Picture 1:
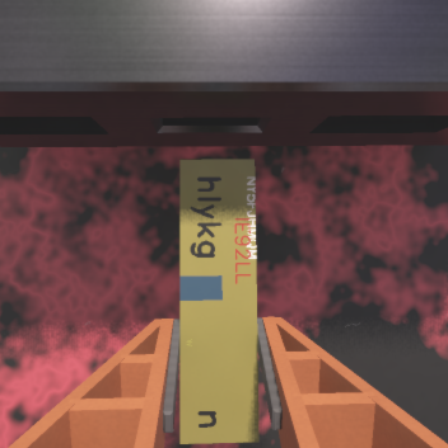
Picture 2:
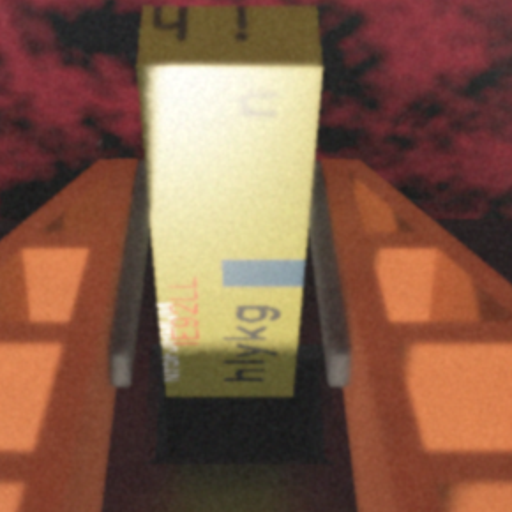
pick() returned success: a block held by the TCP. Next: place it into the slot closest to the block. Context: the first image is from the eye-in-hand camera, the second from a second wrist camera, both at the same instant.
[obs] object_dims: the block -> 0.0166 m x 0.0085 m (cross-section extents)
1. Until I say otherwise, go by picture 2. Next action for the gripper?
It's lined up and straight, so slide it straight in.
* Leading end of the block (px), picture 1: [216, 161]
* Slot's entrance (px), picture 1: [210, 125]
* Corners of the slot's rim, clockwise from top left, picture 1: [156, 119], [264, 118], [257, 131], [162, 131]
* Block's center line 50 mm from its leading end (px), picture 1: [218, 387]
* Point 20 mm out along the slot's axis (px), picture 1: [211, 212]
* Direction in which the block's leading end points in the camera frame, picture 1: [-0.01, -0.99, 0.10]
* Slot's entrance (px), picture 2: [239, 401]
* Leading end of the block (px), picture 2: [229, 367]
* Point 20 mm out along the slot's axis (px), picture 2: [240, 324]
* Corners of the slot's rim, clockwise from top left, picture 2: [160, 353], [318, 353], [325, 453], [154, 453]
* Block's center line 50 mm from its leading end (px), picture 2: [229, 110]
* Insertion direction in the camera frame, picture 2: [0.00, 0.72, 0.69]
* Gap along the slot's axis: 8.2 mm
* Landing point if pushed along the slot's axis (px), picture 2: [229, 397]
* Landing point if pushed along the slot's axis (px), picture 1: [216, 126]

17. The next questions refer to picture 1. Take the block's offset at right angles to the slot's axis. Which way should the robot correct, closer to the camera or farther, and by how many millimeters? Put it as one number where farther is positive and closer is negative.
-0.6 mm

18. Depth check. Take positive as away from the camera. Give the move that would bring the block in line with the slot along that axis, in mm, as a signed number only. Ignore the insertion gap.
-0.6
